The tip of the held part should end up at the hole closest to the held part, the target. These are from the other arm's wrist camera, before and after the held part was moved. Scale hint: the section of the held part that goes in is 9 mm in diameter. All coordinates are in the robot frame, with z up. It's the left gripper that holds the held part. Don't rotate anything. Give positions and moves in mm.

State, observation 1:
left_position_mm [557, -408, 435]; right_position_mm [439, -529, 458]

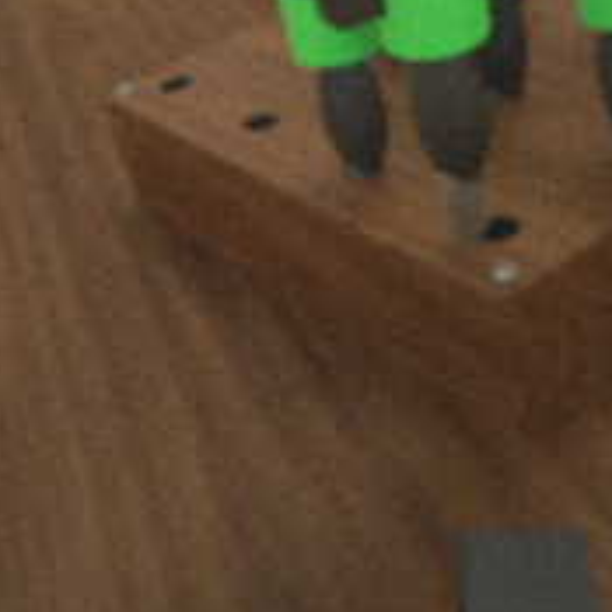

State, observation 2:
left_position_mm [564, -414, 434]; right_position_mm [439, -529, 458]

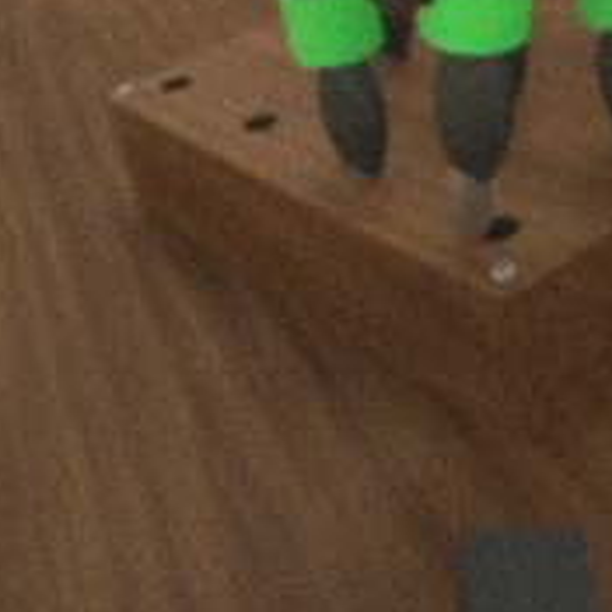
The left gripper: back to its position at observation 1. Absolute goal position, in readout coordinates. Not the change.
[557, -408, 435]
